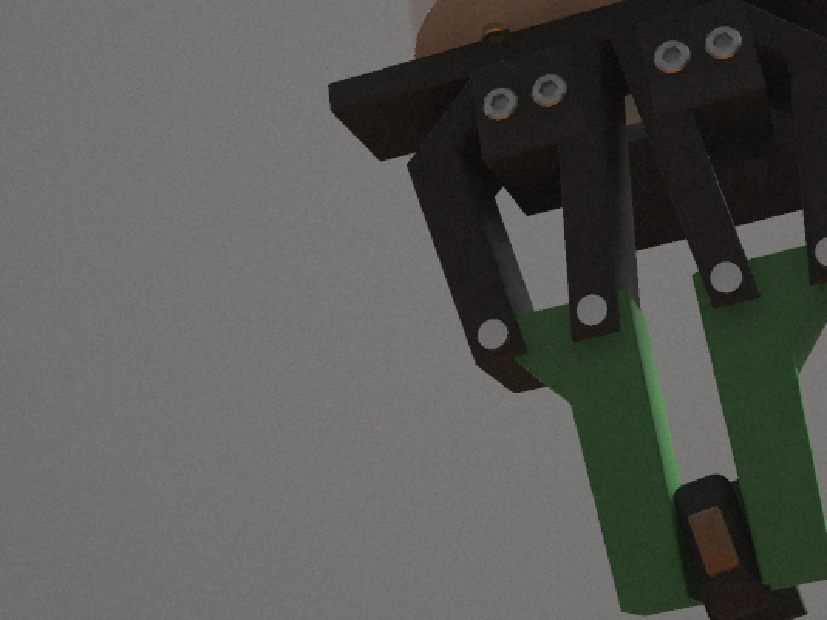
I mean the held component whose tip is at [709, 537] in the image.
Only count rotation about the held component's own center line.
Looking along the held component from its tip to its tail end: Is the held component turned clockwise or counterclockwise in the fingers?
Counterclockwise
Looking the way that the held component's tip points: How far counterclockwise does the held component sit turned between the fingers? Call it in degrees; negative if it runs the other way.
-8
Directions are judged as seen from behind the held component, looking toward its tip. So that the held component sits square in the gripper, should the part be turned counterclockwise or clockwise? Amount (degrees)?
8° counterclockwise
